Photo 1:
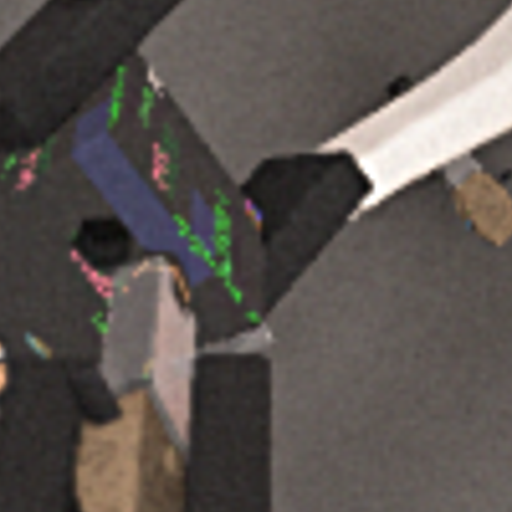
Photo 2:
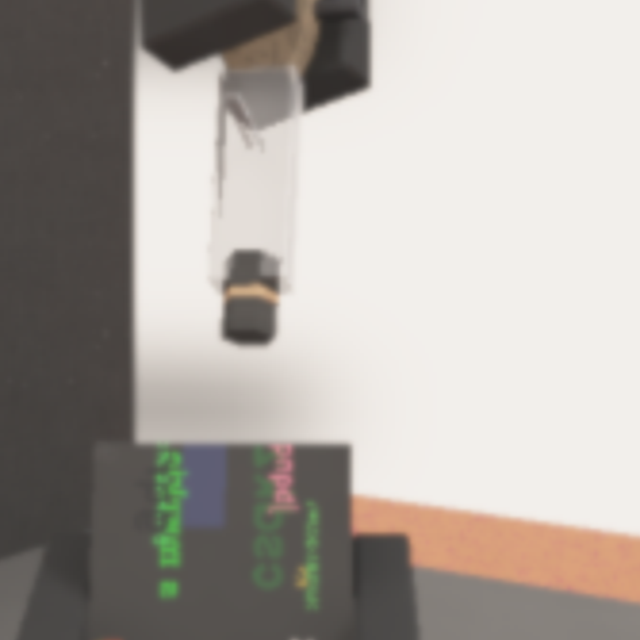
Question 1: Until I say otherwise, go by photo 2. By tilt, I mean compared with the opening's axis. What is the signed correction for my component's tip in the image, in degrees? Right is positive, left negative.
2°
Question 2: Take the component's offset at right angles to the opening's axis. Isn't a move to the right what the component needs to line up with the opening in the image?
Yes
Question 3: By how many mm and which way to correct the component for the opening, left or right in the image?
1 mm right
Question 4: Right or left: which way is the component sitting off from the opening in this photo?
left
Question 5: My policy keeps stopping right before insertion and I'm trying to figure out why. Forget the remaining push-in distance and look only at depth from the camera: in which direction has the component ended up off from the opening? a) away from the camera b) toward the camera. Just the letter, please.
b
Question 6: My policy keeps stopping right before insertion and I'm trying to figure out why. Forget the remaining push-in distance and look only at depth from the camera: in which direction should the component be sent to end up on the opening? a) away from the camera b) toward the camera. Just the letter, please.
a
